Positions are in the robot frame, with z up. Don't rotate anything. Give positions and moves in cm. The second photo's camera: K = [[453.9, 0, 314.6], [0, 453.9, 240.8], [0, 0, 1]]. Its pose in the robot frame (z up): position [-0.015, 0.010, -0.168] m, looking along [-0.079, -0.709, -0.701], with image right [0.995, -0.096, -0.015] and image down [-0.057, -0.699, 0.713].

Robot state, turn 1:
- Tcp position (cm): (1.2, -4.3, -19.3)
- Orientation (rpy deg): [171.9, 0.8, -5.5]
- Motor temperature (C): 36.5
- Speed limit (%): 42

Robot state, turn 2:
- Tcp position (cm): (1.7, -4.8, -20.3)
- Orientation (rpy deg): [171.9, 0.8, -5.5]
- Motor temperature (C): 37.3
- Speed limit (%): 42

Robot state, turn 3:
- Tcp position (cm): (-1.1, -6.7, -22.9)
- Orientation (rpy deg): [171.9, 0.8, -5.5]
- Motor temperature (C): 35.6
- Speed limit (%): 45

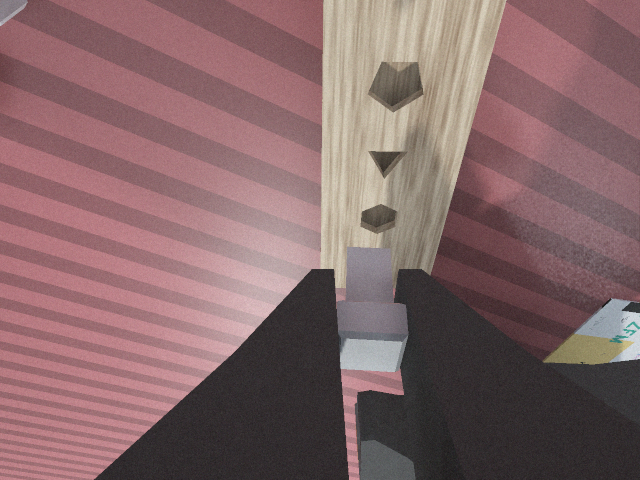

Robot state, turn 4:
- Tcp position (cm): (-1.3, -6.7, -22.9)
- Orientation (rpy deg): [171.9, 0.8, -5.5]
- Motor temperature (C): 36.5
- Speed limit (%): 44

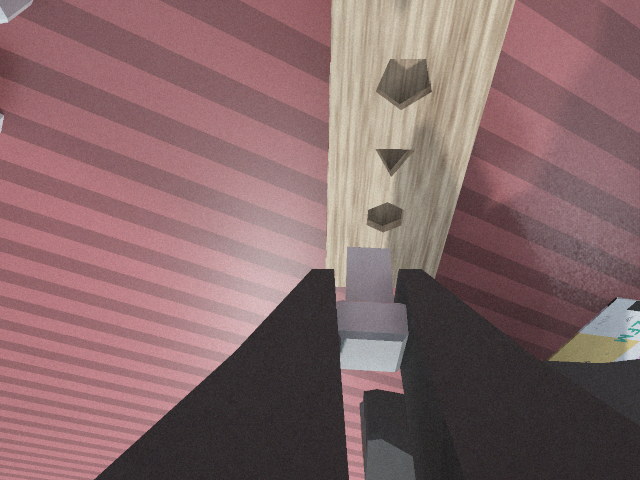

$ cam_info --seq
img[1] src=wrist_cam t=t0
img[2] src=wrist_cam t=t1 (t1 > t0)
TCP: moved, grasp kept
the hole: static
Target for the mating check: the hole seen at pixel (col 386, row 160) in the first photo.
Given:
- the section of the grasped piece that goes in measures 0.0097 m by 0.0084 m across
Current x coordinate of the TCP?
-1.3

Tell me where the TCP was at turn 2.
(1.7, -4.8, -20.3)
